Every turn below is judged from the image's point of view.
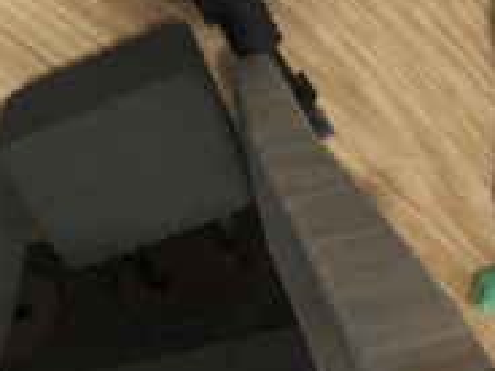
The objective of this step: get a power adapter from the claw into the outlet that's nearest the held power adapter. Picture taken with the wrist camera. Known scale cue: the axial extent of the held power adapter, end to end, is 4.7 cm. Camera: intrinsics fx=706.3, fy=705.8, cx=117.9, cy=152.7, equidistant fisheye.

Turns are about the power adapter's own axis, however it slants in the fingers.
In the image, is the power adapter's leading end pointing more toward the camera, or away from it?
away

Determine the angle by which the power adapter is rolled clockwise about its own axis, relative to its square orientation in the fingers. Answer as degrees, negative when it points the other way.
-1.8
